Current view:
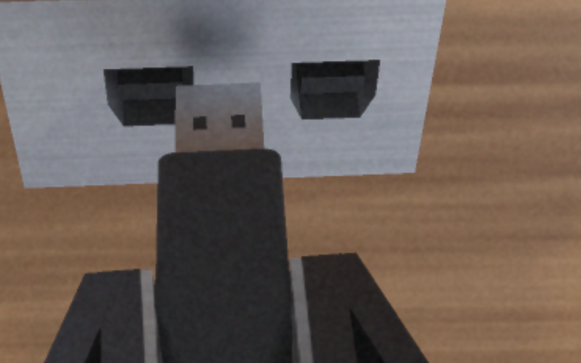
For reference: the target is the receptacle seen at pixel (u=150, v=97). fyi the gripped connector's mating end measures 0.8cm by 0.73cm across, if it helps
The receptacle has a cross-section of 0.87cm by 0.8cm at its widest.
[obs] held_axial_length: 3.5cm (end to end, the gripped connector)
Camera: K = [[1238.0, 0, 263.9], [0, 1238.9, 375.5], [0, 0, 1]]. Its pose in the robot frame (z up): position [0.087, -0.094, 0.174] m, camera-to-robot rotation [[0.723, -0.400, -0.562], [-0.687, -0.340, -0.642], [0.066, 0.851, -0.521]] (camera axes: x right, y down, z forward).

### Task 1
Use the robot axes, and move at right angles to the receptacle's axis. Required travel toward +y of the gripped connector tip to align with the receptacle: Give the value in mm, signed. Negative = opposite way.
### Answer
3
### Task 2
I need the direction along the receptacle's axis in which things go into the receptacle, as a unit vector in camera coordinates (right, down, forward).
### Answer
[-0.07, -0.85, 0.52]
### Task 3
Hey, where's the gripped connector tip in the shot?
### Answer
(220, 112)
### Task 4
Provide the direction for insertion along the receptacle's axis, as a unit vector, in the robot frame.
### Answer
[0.00, 0.00, -1.00]
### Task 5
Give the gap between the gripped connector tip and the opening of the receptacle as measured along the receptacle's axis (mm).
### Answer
5
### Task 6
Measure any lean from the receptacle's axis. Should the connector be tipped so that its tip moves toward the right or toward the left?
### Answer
Its tip should move toward the left.
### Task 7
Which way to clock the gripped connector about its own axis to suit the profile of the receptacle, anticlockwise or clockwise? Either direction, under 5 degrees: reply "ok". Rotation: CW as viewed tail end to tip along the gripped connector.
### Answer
ok
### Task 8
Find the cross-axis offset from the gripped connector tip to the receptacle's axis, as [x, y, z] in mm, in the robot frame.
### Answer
[-6.3, 3.1, 0.0]
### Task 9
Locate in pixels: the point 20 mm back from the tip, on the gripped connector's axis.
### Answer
(224, 264)
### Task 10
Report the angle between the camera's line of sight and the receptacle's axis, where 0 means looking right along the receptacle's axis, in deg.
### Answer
46
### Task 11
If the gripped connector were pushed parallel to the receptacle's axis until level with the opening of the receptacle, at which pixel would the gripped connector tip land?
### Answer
(217, 78)
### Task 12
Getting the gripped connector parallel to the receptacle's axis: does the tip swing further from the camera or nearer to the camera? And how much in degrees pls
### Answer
7 degrees nearer
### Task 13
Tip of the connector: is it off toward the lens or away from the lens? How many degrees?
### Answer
Away from the lens, 7°
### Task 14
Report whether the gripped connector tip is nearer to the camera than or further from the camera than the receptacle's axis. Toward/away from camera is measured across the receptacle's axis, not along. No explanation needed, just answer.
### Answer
nearer
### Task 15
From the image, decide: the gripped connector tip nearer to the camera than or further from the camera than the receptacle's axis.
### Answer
nearer
